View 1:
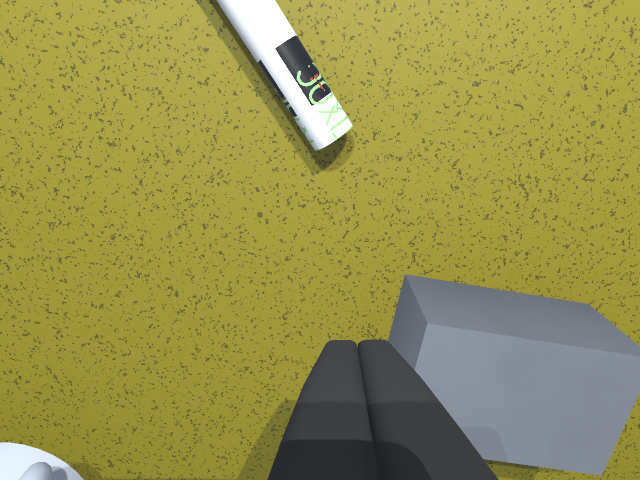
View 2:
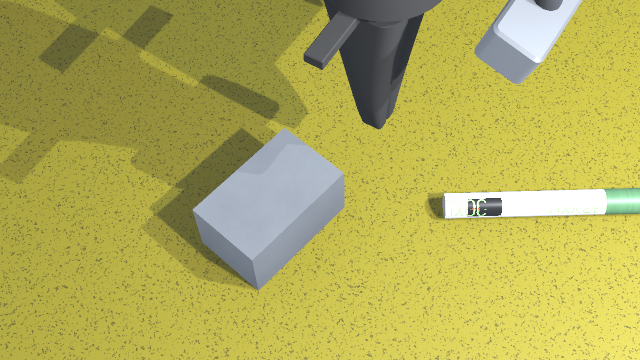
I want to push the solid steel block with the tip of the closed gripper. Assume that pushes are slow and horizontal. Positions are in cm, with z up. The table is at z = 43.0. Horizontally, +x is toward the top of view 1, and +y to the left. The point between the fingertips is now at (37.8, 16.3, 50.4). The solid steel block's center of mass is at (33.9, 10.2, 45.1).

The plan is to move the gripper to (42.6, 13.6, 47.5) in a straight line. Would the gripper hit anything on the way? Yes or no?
No
